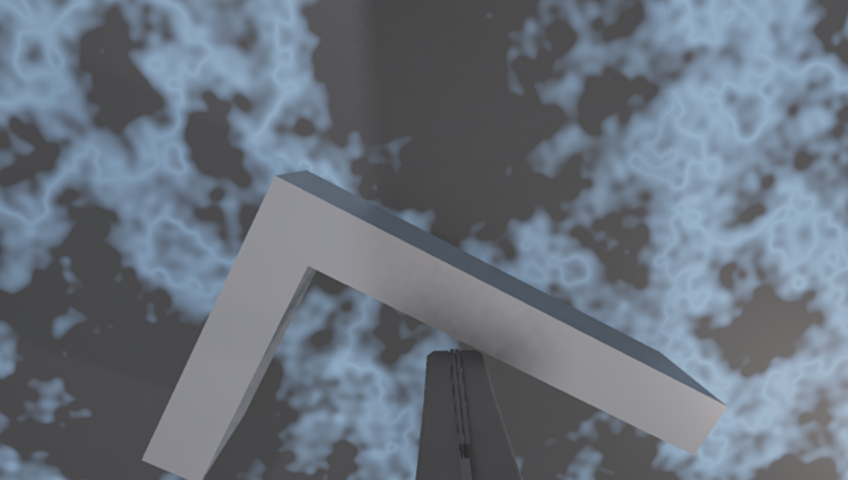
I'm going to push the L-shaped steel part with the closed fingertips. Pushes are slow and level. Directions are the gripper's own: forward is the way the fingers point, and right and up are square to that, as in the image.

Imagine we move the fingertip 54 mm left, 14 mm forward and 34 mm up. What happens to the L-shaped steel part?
It slides along with almost no turn.

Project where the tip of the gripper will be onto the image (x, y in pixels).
(227, 214)

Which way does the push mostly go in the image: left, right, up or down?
left
